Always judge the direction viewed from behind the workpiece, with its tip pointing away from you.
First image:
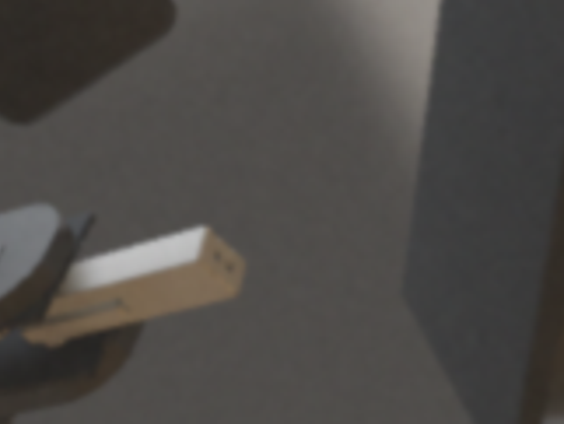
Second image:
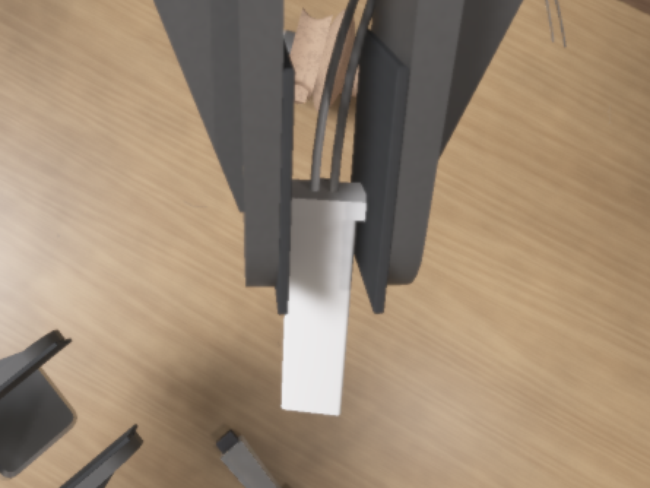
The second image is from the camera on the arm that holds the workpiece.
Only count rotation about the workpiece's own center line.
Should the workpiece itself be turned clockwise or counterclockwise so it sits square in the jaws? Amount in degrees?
10° counterclockwise
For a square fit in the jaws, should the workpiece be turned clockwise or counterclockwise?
counterclockwise
